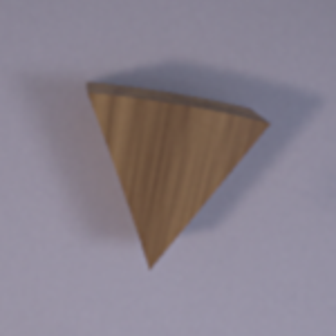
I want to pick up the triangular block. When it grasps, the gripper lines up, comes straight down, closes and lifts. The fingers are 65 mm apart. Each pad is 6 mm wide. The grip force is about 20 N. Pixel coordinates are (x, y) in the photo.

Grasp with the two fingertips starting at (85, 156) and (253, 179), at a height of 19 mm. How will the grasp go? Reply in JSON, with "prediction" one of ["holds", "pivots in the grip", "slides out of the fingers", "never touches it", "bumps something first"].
{"prediction": "holds"}
